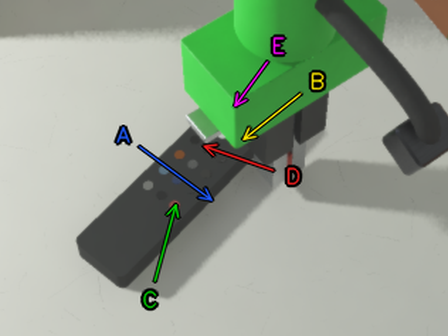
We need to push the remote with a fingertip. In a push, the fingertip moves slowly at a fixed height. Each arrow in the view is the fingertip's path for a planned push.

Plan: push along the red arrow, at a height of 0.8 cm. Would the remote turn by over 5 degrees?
Yes

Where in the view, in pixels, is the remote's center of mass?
(181, 182)

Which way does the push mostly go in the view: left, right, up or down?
left

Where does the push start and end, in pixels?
From (273, 170) to (204, 146)
